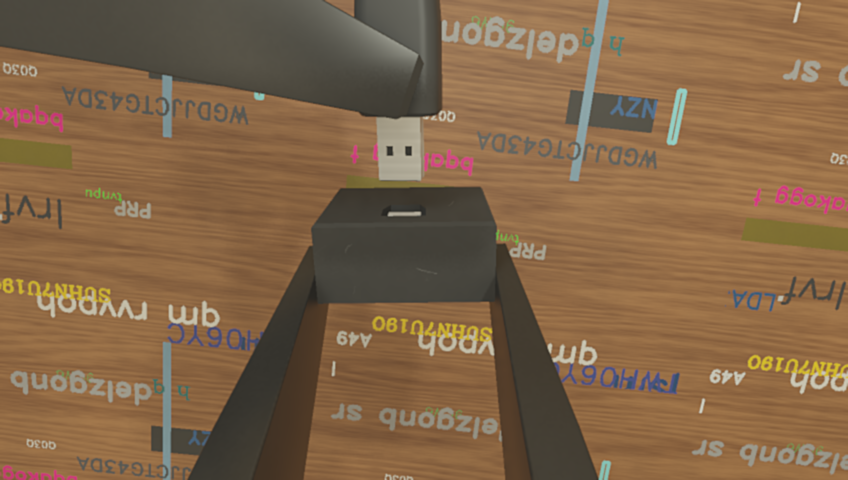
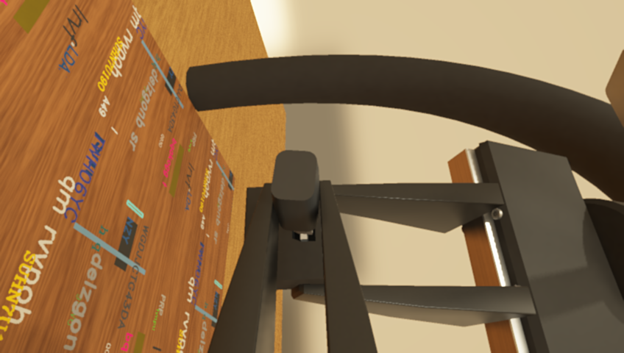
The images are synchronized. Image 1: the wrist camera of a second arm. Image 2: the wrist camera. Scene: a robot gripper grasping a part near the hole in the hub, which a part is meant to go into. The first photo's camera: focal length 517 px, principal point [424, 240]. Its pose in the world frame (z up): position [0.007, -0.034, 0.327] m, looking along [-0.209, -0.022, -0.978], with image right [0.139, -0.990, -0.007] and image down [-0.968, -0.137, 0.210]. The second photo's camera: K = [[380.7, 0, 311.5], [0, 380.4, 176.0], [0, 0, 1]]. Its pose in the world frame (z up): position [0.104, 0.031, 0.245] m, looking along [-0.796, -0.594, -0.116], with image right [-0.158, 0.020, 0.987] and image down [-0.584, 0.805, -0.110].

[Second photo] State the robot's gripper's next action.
Twist the part 7° counterclockwise, as seen from its back end. Then slide it straight in.
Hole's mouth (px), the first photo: [404, 210]
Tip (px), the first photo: [403, 177]
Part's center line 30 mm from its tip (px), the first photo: [398, 9]
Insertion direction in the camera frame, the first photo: [0.02, 0.95, 0.32]
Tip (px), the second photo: [302, 222]
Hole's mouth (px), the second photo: [303, 229]
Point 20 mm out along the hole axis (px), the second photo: [299, 206]
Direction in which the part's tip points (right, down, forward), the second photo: [0.04, 0.46, 0.89]
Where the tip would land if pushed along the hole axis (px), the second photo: [303, 229]
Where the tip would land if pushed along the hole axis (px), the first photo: [404, 209]
